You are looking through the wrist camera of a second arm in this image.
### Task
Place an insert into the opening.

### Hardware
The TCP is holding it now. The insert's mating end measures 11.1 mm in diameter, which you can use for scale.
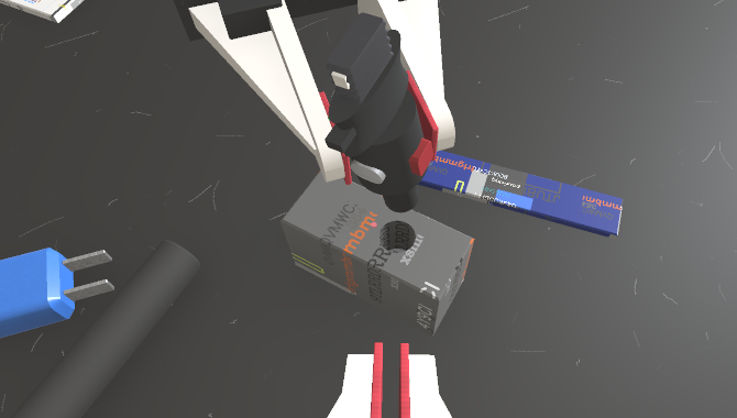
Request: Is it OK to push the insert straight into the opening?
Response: No. Swing the insert's back end 9 degrees right and 5 degrees away from the camera, pivoting on its tip. Move the insert 1 mm left and 5 mm towards the camera. Then guide it straight in.
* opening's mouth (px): (397, 236)
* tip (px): (402, 197)
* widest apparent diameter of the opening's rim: 37 px
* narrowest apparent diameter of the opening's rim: 32 px
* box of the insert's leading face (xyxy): [385, 183, 418, 212]
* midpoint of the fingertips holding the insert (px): (391, 158)
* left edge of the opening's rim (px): (378, 236)
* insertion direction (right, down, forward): [-0.01, 0.49, 0.87]
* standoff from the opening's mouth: 15 mm
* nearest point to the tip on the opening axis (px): (397, 212)
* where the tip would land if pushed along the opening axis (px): (401, 222)
